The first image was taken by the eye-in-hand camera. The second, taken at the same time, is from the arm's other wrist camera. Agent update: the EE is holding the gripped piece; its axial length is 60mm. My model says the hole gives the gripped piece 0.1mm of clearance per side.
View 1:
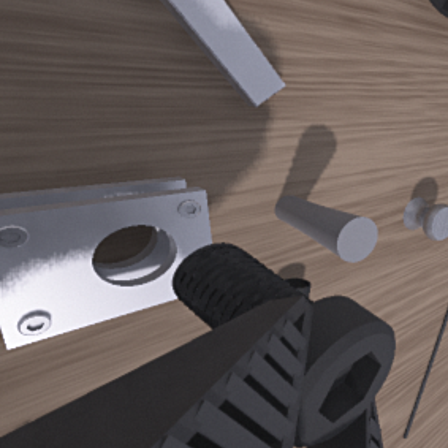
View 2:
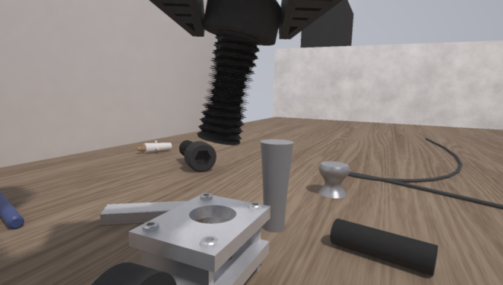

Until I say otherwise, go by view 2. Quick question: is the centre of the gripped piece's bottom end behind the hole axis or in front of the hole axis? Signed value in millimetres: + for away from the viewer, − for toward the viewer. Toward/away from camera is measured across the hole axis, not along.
+9
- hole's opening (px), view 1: (137, 255)
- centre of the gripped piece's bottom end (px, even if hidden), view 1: (210, 271)
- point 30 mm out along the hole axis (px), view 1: (174, 288)
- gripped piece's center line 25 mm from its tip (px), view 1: (261, 313)
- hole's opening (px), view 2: (212, 213)
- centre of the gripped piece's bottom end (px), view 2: (218, 140)
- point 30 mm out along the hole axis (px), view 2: (213, 144)
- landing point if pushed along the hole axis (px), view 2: (218, 206)
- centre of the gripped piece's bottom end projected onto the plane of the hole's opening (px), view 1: (169, 241)
